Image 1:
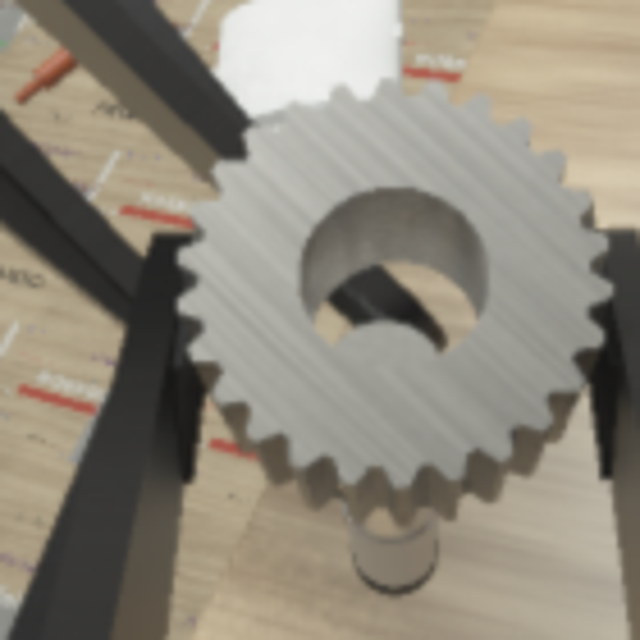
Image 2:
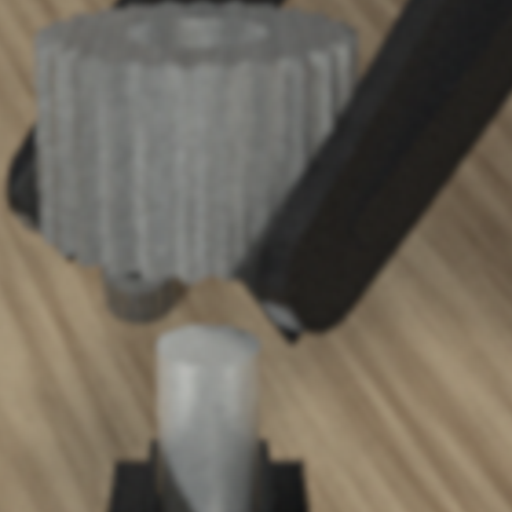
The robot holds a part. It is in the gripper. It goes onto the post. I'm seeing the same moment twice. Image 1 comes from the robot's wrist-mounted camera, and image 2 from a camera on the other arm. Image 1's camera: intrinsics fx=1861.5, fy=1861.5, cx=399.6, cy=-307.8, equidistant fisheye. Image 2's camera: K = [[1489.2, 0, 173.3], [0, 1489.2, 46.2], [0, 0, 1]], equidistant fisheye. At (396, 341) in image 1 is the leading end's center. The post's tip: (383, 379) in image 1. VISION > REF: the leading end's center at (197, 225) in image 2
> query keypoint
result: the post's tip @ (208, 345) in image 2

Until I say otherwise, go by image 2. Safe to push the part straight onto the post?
Yes. It's lined up and straight, so guide it straight on.

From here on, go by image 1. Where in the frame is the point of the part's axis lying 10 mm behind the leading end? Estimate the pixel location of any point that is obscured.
(395, 303)

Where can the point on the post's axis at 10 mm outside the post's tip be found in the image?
(381, 346)

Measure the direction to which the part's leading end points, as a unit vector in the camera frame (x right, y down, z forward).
[0.01, 0.56, 0.83]

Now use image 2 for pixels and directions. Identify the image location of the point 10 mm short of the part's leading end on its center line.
(197, 108)

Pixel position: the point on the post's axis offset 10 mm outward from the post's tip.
(207, 233)

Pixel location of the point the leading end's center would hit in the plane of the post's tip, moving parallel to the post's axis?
(199, 342)

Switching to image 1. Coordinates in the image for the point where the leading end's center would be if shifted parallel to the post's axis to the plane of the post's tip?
(397, 377)
